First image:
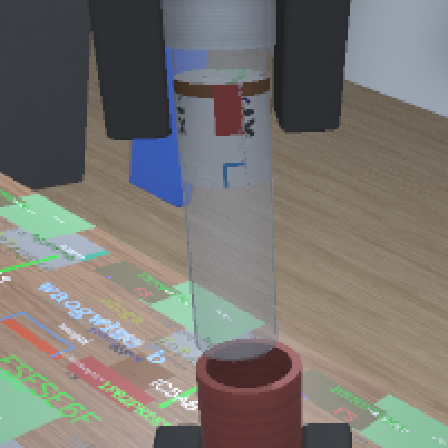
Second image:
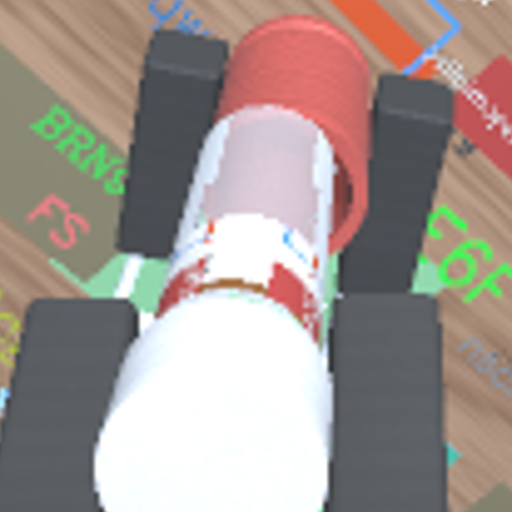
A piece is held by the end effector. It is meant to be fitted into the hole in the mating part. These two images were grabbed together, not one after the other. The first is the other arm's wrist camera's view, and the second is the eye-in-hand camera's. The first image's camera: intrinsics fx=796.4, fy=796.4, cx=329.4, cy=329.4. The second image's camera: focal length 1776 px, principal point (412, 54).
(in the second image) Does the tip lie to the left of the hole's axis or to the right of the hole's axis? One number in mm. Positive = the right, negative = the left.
-2.2

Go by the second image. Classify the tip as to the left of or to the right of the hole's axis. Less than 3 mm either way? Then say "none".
none

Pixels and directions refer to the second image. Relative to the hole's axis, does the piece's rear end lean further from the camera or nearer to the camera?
nearer

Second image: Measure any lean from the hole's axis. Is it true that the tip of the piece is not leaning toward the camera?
Yes
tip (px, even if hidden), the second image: (267, 165)

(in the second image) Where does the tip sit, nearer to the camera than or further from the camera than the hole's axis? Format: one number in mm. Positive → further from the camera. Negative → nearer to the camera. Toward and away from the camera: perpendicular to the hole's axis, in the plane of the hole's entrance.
-3.9
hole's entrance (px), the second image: (284, 193)
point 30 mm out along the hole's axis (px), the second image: (266, 326)
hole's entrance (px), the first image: (248, 364)
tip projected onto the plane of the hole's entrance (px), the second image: (268, 158)

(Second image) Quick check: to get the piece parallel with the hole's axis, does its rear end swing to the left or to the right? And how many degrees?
1 degree right
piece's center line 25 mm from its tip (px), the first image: (229, 210)
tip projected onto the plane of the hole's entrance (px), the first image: (237, 353)
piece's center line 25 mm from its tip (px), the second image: (250, 261)
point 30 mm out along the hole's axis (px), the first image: (242, 203)
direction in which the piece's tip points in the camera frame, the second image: [-0.01, -0.31, 0.95]
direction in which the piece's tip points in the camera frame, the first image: [0.00, 0.89, 0.45]
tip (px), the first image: (236, 343)

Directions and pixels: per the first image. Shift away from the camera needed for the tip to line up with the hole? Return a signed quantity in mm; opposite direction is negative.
-4.1

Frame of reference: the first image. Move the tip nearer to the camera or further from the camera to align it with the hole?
nearer

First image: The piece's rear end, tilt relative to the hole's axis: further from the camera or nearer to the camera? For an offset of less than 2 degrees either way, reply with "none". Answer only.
further
